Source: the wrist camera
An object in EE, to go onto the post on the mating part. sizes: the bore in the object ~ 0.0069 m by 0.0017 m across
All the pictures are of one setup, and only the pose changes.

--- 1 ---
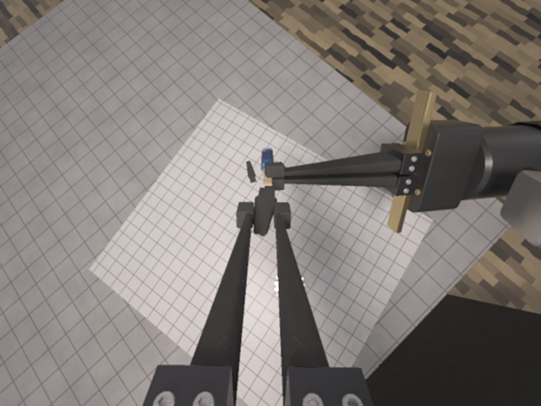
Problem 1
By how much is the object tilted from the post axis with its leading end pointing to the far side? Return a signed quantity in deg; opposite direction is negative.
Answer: -10
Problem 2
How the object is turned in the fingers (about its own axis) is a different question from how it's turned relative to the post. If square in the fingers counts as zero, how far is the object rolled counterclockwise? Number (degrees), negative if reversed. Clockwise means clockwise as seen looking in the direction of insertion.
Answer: 0
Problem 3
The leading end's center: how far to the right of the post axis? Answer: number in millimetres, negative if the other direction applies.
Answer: 0.0

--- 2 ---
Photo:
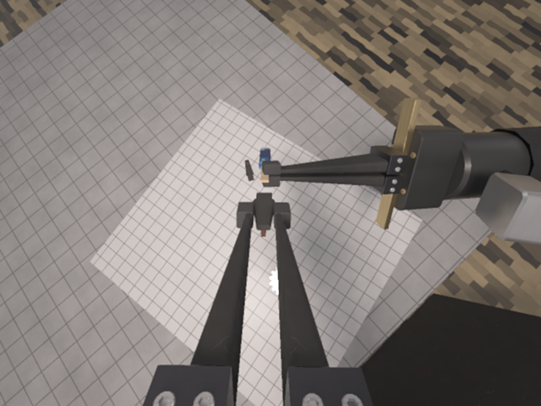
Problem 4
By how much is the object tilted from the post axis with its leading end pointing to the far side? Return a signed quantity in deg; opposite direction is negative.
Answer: 0
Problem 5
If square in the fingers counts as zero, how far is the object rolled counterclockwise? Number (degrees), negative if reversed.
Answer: 0
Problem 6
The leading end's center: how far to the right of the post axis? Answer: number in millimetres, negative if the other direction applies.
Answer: 0.0

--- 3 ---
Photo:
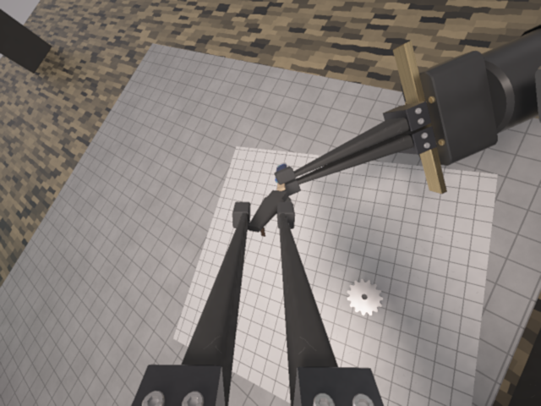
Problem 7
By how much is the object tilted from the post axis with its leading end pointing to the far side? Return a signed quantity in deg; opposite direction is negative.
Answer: -15
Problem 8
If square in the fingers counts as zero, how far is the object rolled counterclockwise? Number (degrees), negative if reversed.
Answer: +9
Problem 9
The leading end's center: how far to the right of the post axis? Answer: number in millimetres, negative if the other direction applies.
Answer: -0.5

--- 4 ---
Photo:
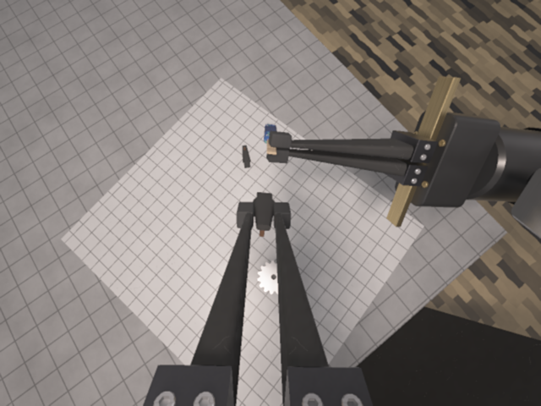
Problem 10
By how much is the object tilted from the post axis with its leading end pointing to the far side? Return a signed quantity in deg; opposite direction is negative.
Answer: 0
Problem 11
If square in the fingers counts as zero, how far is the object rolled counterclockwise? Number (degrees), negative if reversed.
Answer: -5
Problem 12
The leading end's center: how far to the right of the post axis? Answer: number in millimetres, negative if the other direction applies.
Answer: -4.8

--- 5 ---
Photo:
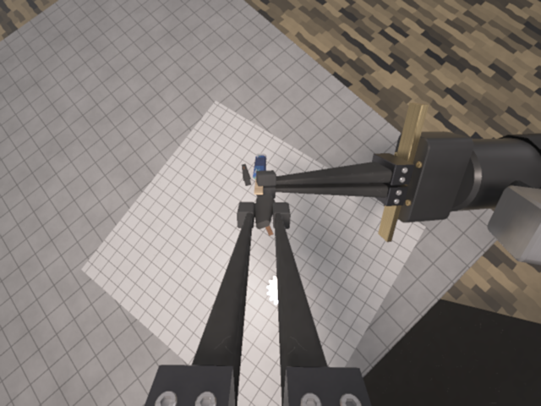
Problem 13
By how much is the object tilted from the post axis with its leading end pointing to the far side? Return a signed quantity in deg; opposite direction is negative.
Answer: +5
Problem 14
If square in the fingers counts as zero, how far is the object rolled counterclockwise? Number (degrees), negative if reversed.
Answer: +23
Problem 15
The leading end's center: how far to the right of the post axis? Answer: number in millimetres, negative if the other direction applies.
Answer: +4.9

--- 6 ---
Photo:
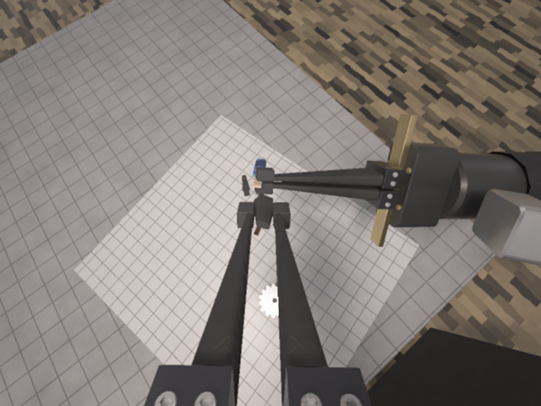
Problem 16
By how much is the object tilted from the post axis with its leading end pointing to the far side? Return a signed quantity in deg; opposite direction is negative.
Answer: 0
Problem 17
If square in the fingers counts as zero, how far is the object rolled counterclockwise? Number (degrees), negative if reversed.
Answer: -22
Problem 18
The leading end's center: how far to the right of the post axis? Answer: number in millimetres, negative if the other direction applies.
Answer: +6.8

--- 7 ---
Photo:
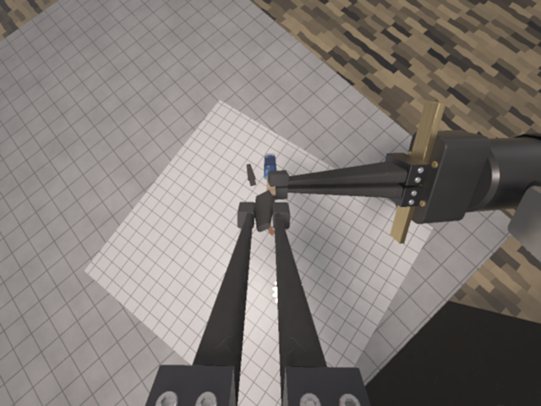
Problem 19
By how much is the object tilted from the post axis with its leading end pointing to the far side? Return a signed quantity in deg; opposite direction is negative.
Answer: 0
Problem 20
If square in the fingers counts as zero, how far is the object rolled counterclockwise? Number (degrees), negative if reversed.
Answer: +29
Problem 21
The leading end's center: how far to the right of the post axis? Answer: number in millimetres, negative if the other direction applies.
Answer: -4.8

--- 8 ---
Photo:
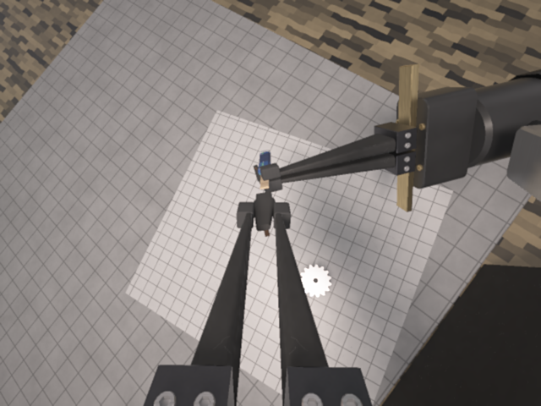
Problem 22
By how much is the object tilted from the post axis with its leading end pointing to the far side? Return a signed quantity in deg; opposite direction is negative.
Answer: 0
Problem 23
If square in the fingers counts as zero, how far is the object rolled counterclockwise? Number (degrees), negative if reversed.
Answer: +12
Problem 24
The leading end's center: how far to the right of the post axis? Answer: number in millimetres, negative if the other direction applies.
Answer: +0.1
